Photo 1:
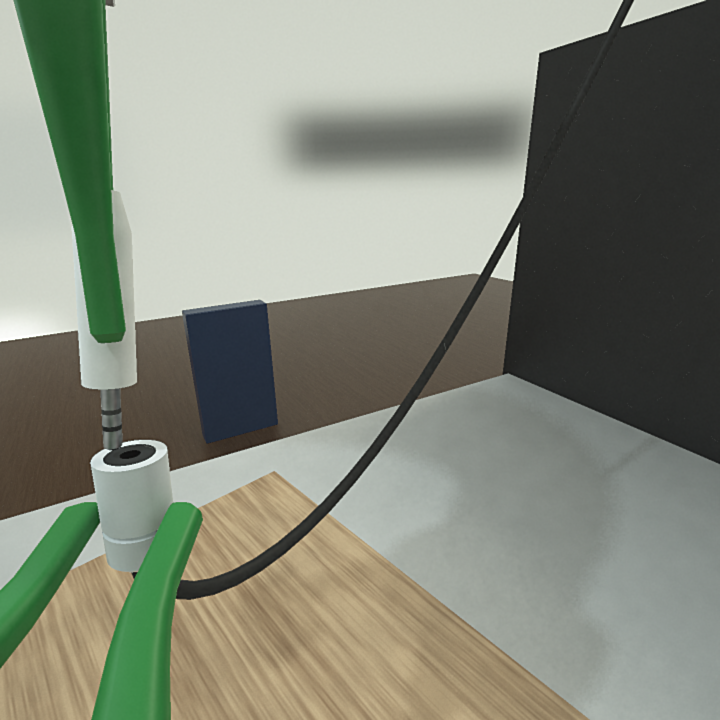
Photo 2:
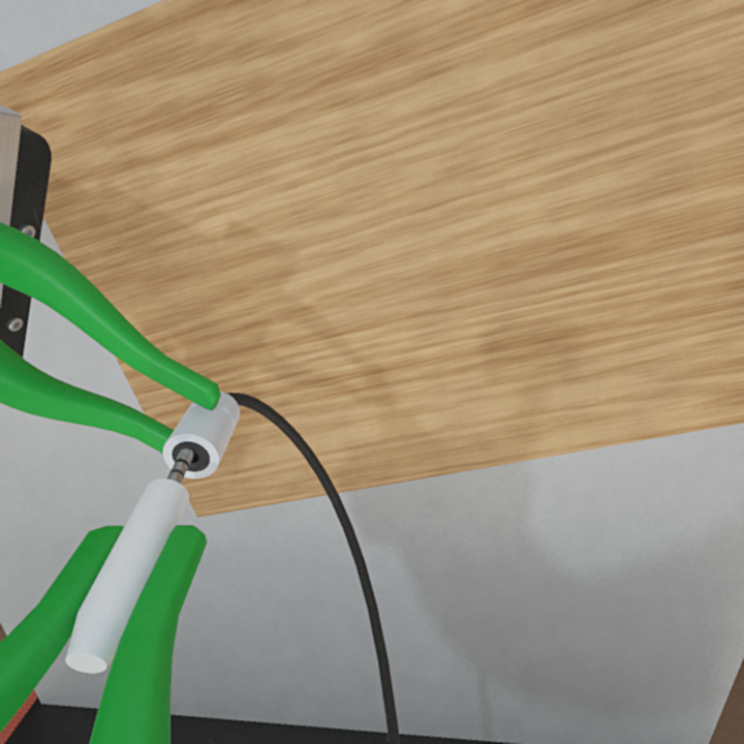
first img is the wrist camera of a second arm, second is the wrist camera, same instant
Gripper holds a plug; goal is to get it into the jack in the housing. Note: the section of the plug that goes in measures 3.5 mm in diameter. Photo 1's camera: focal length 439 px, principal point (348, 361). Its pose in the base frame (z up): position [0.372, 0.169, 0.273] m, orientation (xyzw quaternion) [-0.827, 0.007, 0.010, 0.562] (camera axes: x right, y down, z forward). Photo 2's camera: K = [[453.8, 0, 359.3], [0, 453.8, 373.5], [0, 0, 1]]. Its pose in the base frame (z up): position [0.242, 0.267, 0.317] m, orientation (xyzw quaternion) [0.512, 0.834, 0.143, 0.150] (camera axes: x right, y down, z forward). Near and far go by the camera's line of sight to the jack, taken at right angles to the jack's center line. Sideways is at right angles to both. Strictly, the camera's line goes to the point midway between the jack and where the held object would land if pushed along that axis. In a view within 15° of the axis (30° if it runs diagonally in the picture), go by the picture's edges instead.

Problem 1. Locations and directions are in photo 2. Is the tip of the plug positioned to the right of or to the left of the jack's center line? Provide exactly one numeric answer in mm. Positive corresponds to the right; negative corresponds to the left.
-1.3
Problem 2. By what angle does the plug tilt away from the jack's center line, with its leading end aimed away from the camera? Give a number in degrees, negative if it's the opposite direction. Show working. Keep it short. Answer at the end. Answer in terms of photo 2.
If it were straight, the plug would be seen about 42° from end-on
It's seen about 46° from end-on
Its rear end leans 46 - 42 = 4° further from the camera, so its leading end points nearer to the camera
Answer: -4
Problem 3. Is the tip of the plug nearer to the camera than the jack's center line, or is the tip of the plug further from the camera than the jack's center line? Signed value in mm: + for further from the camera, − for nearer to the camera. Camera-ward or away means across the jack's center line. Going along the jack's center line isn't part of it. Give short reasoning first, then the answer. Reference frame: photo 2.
Photo 2: leading end at (187, 452), jack at (191, 456)
Photo 1: leading end at (113, 447), jack at (130, 454)
Let g be the gap along the axis, d the offset away from photo 2's camera, and s the offset to the right in photo 2
s ≈ -1.3 mm
In photo 2 it looks -0.6 mm out along the axis: 0.67 g + 0.74 d + 0.01 s = -0.6
In photo 1 it looks 2.0 mm out along the axis: 0.91 g - 0.23 d + 0.33 s = 2.0
Solving: g = 2.0 mm, d = -2.6 mm
Answer: -2.6
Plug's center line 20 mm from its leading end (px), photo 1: (108, 352)
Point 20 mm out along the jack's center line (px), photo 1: (117, 362)
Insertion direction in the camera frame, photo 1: [0.00, 0.97, 0.26]
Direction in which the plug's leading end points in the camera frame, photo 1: [-0.07, 0.97, 0.22]
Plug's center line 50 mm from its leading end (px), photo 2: (86, 663)
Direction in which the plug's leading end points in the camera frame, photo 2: [0.00, -0.53, 0.85]
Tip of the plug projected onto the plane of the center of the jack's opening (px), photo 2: (190, 447)
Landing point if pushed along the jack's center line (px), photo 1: (114, 456)
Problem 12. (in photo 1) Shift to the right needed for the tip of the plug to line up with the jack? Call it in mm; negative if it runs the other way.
2.9
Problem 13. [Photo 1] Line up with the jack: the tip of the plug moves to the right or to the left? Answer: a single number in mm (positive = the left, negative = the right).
-2.9
